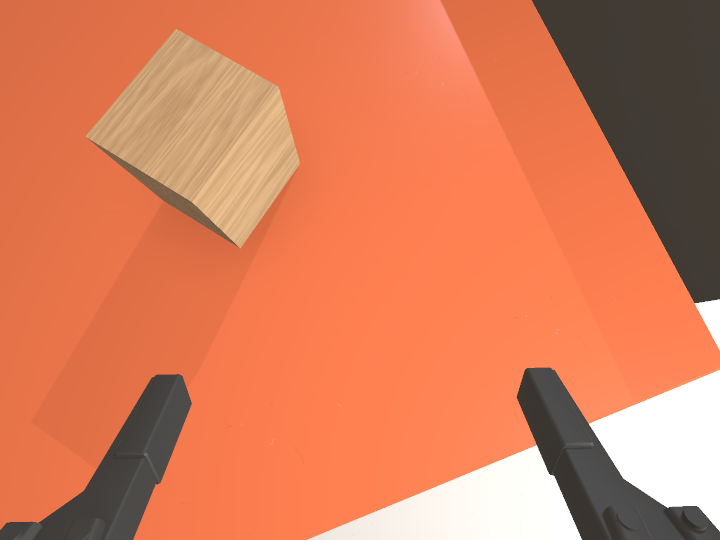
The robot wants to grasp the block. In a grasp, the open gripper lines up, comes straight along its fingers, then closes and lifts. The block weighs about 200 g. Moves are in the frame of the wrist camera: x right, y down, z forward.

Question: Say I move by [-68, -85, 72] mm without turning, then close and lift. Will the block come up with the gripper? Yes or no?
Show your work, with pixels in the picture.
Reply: Open fingertips: [111, 176] and [328, 174]
Their height above the table: 63 mm
Way in: clear.
The fingers overlap it by 25 mm from their tips.
They meet a corner or a slope.
That's too steep for friction to hold.
Answer: No
